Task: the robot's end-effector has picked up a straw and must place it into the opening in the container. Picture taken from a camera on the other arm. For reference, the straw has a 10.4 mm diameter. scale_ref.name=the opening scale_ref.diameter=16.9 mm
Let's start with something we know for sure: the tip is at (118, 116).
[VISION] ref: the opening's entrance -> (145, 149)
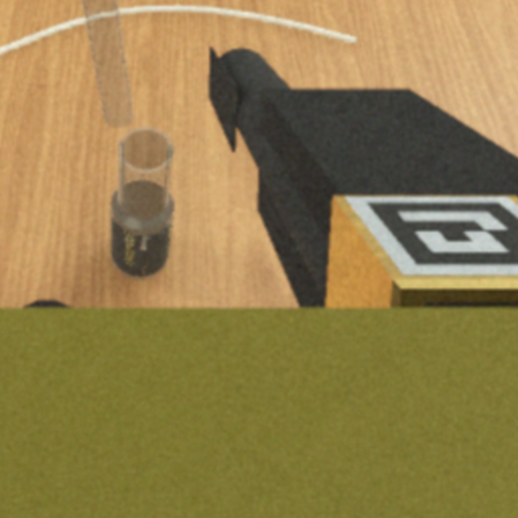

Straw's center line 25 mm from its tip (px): (110, 67)
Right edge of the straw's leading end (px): (133, 116)
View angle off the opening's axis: 34.7°
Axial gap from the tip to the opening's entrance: 11.0 mm

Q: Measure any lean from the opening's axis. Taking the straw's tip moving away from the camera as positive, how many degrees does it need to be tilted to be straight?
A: 1.9°

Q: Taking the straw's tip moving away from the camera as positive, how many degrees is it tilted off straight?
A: -1.9°

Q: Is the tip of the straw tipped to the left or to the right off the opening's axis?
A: Right

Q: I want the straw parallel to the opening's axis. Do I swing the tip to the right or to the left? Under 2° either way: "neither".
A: Left

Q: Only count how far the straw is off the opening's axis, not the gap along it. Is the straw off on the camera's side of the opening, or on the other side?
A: the other side

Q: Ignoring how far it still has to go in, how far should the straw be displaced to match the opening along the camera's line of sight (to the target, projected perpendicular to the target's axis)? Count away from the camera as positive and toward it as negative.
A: -5.7 mm
